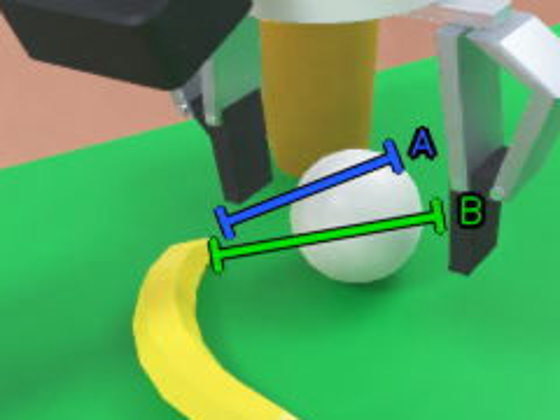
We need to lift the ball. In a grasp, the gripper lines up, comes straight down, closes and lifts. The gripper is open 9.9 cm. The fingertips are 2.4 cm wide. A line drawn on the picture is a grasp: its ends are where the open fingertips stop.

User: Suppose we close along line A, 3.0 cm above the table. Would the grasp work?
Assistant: No.
